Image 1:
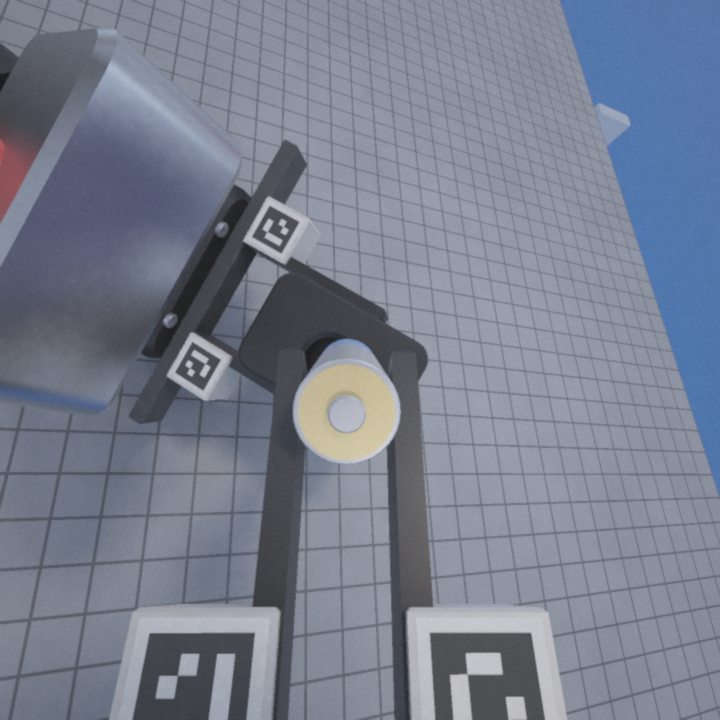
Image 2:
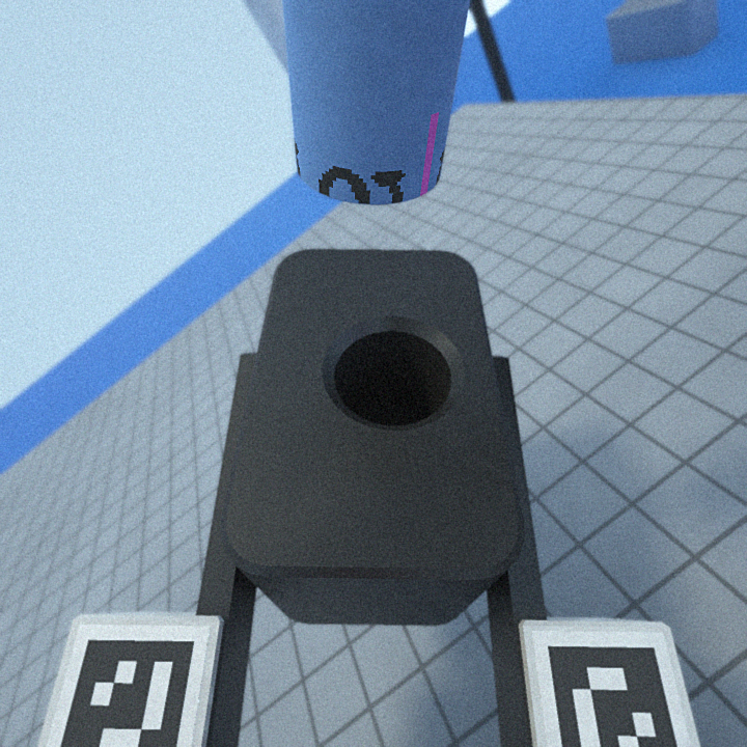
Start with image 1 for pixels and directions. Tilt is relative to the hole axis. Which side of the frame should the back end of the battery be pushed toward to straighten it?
Left

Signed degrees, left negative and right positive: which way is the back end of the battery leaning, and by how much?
+1.7°

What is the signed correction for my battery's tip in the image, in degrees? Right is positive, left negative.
1.7°

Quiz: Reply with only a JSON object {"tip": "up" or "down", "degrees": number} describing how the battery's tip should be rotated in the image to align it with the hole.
{"tip": "down", "degrees": 3.9}

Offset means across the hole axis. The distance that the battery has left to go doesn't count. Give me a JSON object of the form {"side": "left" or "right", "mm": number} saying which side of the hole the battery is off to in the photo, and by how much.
{"side": "right", "mm": 6.5}

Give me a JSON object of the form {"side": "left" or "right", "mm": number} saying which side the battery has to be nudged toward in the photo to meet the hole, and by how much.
{"side": "left", "mm": 6.5}

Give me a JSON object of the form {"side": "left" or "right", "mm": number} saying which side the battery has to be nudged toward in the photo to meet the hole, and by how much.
{"side": "left", "mm": 6.5}
